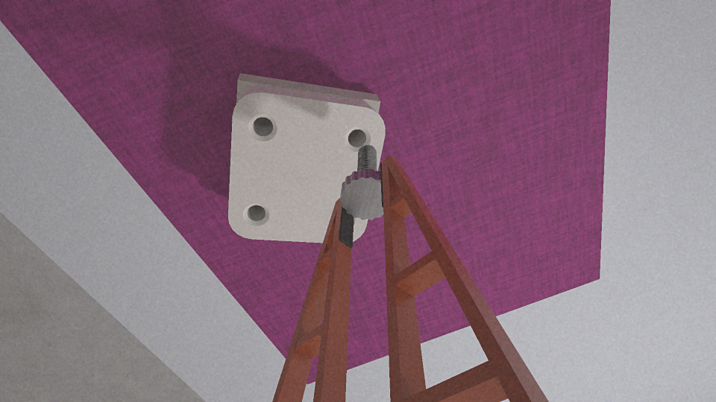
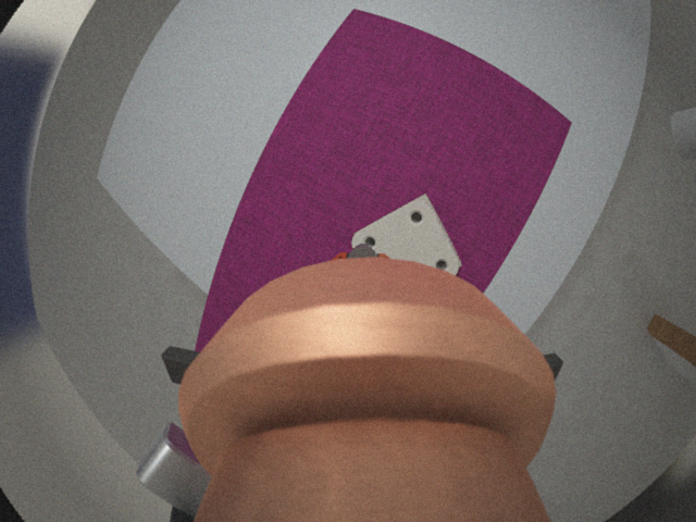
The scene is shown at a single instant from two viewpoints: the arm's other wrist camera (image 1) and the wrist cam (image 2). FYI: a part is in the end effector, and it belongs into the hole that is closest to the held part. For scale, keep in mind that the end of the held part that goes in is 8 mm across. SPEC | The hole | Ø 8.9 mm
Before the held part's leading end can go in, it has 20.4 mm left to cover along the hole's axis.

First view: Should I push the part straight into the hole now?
No. Tilt the part's rear end 12 degrees right and 12 degrees toward the top of the picture, pivoting on its tip. Then guide it straight in.
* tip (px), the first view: [367, 152]
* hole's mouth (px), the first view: [357, 139]
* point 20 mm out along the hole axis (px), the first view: [366, 152]
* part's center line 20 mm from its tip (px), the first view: [367, 178]
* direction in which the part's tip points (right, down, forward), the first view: [0.01, -0.60, 0.80]
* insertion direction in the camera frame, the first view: [-0.19, -0.42, 0.89]
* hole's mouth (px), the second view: [369, 242]
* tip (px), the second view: [362, 248]
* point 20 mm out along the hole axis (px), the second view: [362, 248]
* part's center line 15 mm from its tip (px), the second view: [362, 253]
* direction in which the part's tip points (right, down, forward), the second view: [0.00, -0.29, 0.96]
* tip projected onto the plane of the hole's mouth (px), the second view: [369, 242]
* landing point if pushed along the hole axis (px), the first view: [358, 139]
